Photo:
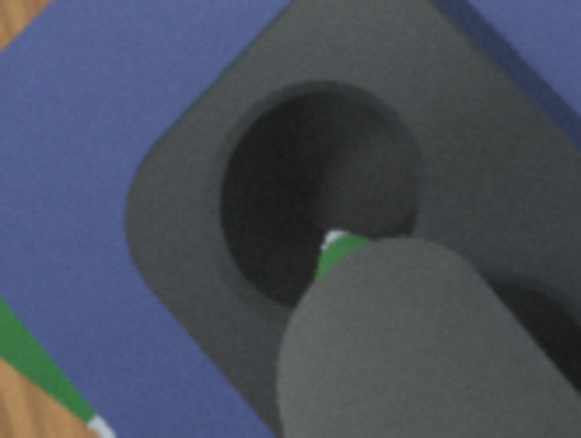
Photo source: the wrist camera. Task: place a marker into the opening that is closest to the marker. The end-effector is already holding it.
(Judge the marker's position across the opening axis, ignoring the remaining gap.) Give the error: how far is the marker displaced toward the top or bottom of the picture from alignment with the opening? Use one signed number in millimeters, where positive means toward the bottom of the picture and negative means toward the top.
+2.1 mm
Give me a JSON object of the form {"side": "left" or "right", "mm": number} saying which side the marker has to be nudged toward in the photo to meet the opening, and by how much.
{"side": "left", "mm": 3.5}
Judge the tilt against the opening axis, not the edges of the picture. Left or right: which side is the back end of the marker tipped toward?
Right
